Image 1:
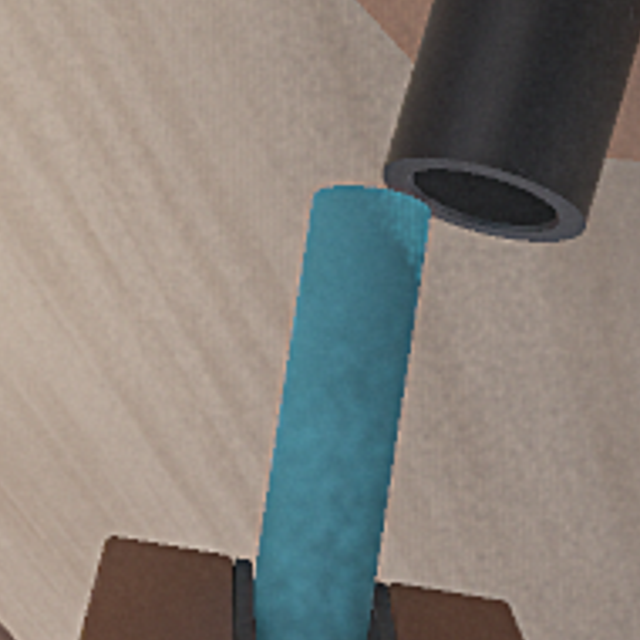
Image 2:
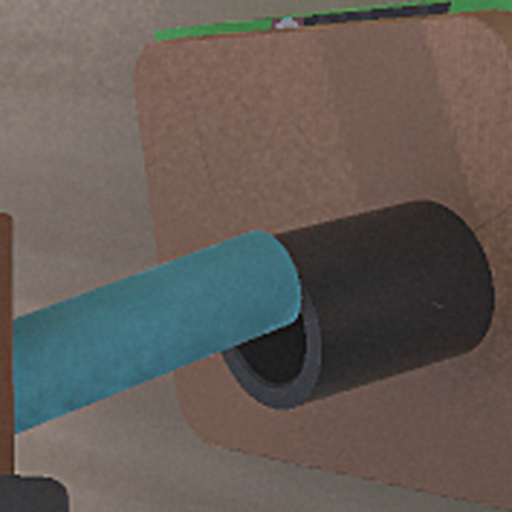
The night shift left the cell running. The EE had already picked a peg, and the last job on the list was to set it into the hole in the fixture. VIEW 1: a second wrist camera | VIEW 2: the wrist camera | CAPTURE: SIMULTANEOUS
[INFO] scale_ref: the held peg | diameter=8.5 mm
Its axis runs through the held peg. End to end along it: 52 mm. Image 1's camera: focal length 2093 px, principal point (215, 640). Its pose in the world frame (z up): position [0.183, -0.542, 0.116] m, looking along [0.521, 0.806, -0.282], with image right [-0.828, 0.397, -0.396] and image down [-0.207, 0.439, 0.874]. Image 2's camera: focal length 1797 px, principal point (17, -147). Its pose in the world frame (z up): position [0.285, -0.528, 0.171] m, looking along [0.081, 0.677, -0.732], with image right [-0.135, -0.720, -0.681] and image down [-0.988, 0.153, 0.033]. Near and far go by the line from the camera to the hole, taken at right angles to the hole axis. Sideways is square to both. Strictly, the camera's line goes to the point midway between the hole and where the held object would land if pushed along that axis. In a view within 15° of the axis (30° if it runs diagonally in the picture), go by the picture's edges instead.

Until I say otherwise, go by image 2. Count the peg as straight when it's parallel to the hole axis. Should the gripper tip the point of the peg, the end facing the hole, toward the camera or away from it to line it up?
Away from it

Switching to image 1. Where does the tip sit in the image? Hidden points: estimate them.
(371, 204)

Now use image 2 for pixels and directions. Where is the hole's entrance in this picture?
(263, 325)

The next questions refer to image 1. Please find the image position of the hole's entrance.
(482, 201)

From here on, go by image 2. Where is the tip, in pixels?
(270, 277)

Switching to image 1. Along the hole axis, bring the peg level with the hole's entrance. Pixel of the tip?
(384, 161)

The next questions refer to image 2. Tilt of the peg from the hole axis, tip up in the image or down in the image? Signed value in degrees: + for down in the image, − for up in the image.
-5

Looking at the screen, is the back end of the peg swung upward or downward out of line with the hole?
downward

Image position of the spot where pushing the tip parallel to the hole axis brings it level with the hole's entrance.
(298, 269)

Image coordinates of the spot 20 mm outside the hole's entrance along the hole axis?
(83, 375)

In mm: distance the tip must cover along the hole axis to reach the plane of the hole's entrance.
3 mm

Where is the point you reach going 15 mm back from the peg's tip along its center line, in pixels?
(128, 331)

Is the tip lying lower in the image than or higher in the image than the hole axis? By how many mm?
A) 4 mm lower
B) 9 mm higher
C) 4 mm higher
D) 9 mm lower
C

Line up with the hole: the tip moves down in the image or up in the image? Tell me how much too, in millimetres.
down, 4 mm

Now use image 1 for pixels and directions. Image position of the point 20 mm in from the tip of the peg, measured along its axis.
(329, 481)

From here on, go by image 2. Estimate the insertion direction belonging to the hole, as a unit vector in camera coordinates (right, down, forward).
[0.84, -0.07, 0.54]

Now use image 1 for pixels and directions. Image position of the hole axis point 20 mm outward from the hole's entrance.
(405, 464)

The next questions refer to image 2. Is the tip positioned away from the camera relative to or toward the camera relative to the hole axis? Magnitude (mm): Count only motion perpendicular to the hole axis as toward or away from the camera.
toward, 7 mm

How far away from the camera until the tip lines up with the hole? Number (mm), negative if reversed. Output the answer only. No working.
7

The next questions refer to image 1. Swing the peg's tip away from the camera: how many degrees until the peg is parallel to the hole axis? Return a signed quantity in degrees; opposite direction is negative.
1
